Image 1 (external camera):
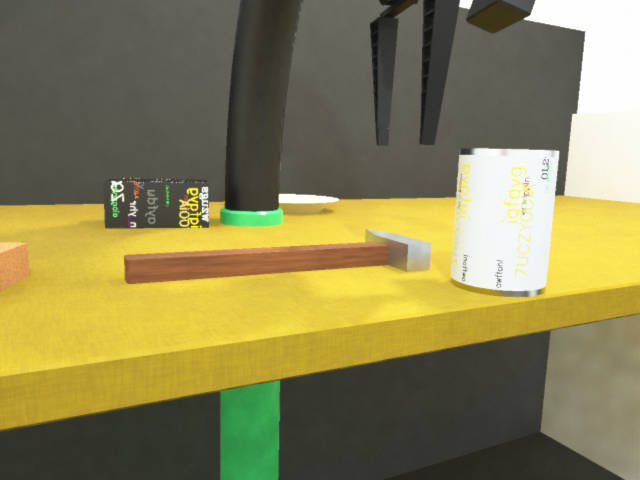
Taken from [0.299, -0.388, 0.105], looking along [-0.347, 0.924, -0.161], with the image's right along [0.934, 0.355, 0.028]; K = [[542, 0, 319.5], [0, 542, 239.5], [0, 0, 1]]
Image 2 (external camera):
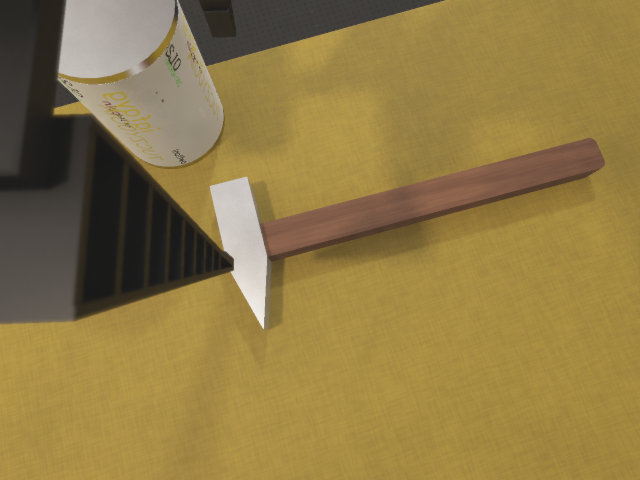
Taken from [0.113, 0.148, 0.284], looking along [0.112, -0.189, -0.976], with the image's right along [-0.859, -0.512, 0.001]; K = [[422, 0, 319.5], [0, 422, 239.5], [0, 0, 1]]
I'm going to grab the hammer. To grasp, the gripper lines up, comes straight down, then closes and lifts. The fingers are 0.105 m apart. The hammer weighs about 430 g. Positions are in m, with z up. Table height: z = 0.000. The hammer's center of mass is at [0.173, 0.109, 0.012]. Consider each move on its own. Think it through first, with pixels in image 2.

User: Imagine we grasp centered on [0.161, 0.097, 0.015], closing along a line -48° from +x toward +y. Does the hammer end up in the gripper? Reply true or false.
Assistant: Open fingertips: [283, 154] and [311, 307]
Their height above the table: 0.015 m
Way in: clear.
The fingers overlap it by 0.003 m from their tips.
Width at the pads: 0.023 m
Once gripped, the pads press on it about 5° from head-on.
Weight: about 430 g
Center of mass: [271, 236], 0.017 m horizontally from the middle of where it's gripped
The pads can hold that.
Answer: true

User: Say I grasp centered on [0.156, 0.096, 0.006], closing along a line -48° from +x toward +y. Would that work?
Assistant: Open fingertips: [290, 163] and [318, 311]
Their height above the table: 0.006 m
Way in: clear.
The fingers overlap it by 0.013 m from their tips.
Width at the pads: 0.022 m
Once gripped, the pads press on it head-on.
Weight: about 430 g
Center of mass: [271, 236], 0.021 m horizontally from the middle of where it's gripped
The pads can hold that.
Answer: Yes.
